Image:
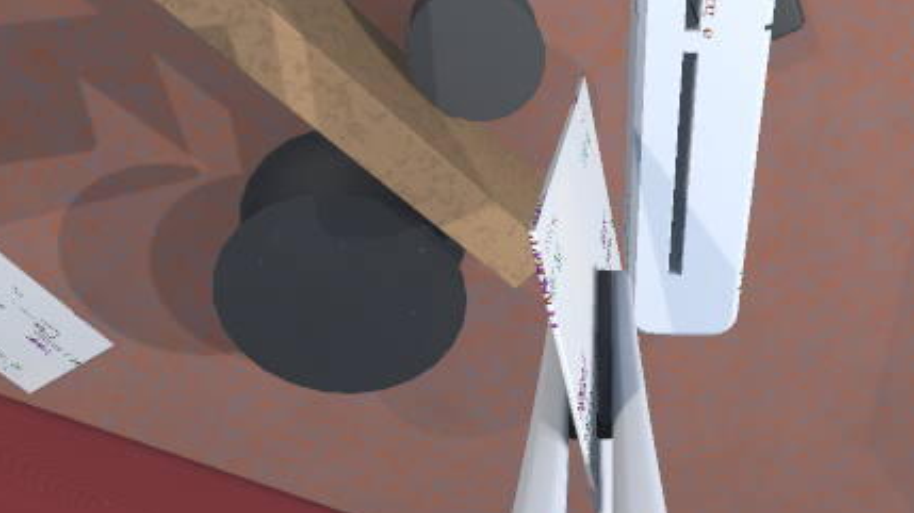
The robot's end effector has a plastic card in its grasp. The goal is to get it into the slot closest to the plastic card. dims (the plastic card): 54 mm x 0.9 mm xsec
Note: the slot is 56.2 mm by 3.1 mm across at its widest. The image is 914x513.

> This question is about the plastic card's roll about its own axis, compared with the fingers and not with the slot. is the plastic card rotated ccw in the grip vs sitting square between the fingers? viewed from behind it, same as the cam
yes

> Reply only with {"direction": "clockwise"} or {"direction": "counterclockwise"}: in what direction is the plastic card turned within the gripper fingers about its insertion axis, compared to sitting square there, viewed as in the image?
{"direction": "counterclockwise"}

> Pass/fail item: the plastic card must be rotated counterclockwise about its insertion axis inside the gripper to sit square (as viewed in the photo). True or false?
False

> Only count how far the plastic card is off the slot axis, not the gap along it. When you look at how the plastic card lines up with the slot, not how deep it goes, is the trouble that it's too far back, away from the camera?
No

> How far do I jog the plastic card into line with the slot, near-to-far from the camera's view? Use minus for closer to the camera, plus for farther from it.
+1 mm

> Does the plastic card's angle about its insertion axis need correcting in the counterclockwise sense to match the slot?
No.

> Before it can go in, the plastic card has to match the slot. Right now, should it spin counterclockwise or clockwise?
clockwise

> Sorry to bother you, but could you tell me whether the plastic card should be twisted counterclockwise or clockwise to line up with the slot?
Clockwise

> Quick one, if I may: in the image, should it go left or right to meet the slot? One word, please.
right

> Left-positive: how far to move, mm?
-18 mm

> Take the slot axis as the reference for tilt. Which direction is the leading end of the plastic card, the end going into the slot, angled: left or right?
right

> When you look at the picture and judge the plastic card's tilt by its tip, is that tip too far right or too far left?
The tip is too far right.

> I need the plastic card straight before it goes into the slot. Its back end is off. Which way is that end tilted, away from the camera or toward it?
Toward the camera.
